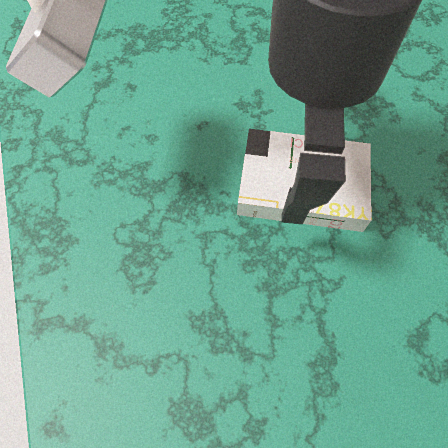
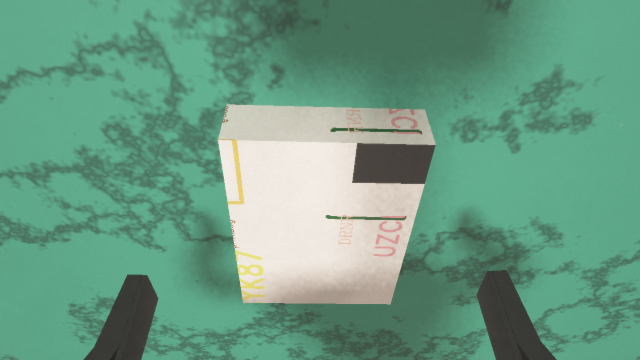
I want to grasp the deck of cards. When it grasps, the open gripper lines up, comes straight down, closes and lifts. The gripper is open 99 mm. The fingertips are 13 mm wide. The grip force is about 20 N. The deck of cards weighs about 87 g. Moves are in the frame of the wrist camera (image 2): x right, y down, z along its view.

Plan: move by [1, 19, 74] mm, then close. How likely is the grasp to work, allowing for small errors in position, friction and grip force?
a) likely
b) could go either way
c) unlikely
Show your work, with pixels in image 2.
Open fingertips: [215, 288] and [426, 286]
Their height above the table: 7 mm
Way in: clear.
The fingers overlap it by 12 mm from their tips.
They only catch its edge, so the first finger pushes it aside.
Answer: c

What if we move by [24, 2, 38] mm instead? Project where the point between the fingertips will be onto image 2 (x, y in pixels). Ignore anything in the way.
[379, 266]
